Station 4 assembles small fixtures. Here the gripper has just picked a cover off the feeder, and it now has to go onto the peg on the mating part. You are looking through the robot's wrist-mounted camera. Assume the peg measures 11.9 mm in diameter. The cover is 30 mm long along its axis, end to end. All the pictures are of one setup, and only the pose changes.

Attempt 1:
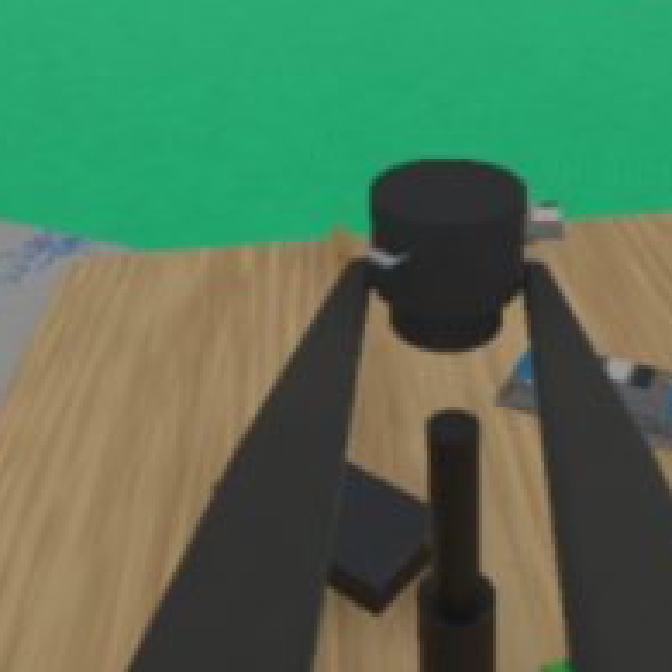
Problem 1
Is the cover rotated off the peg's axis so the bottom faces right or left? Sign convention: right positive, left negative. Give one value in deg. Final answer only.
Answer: -2

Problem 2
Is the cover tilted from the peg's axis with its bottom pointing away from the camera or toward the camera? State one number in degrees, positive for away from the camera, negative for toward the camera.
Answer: 0
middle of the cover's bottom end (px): (446, 321)
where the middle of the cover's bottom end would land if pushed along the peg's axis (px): (448, 428)

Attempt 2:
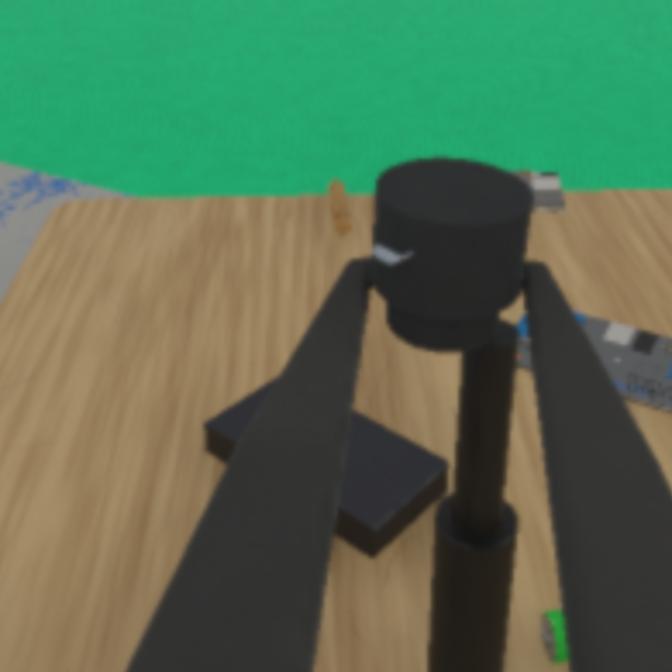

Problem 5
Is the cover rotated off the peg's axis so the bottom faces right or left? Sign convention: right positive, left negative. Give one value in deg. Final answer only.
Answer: -2

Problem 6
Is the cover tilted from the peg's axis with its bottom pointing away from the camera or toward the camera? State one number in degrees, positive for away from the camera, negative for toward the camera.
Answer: 0
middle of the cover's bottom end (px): (442, 321)
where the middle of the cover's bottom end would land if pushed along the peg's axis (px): (441, 334)
